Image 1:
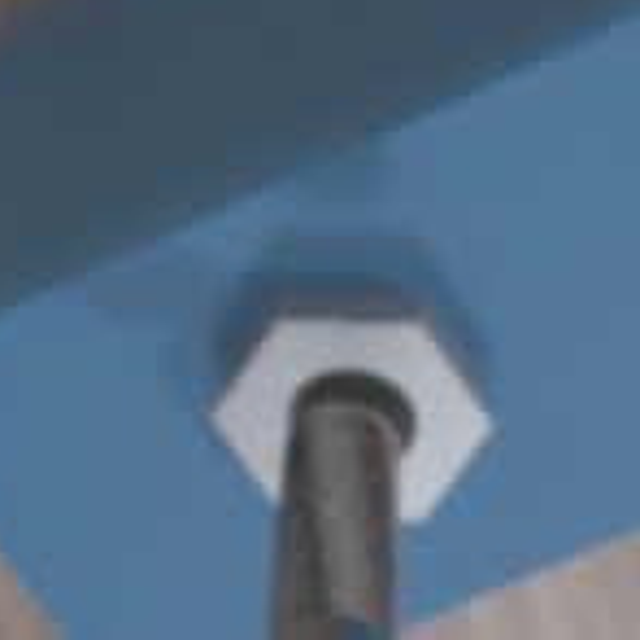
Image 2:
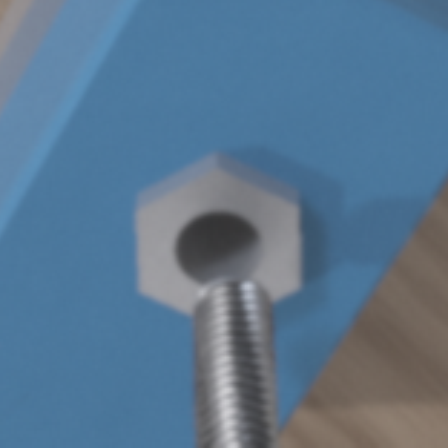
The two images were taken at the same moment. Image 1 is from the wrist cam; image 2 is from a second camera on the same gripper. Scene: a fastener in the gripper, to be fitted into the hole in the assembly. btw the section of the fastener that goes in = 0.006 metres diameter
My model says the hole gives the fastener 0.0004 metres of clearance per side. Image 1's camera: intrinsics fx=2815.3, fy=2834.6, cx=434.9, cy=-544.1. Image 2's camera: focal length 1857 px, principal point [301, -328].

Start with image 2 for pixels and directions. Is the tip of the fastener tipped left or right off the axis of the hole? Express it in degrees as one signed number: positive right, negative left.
-2
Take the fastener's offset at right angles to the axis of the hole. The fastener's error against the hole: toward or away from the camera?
Away
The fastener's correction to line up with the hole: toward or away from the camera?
Toward
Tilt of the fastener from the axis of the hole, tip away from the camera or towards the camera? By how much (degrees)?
9 degrees towards
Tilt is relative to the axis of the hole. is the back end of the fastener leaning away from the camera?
yes
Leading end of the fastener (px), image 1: [342, 452]
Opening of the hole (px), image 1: [351, 422]
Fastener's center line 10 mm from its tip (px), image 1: [335, 579]
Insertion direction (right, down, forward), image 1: [0.05, -0.38, 0.93]
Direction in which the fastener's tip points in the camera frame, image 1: [0.00, -0.24, 0.97]
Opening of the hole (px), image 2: [218, 249]
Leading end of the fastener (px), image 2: [232, 304]
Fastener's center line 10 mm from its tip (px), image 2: [236, 410]
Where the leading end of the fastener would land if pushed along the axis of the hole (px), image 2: [233, 268]
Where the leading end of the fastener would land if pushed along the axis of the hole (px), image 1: [348, 390]
